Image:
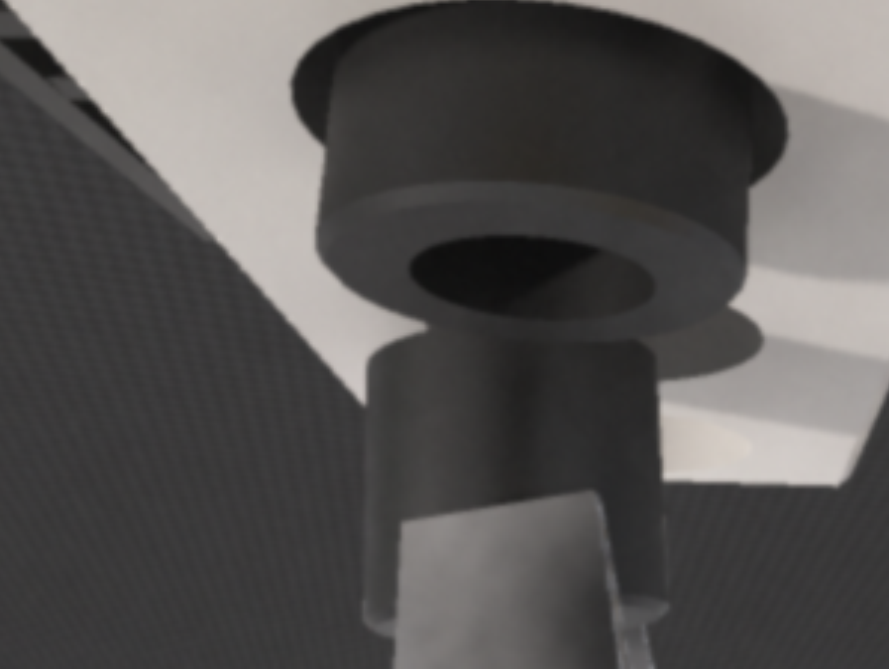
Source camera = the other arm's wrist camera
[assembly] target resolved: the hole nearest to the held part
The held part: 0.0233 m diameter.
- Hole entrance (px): [596, 335]
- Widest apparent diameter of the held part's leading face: 290 px
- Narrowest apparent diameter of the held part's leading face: 86 px
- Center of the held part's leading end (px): [514, 367]
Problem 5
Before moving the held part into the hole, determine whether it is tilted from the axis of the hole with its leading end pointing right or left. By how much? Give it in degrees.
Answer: Left, 5°
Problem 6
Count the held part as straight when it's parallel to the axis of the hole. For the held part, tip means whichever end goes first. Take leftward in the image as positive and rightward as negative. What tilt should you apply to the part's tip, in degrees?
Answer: -5°
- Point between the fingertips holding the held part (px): [532, 547]
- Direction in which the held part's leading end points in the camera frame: [-0.06, -0.96, 0.28]
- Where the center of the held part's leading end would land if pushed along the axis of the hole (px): [516, 333]
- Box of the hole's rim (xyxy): [424, 276, 763, 382]
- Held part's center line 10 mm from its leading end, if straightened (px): [505, 488]
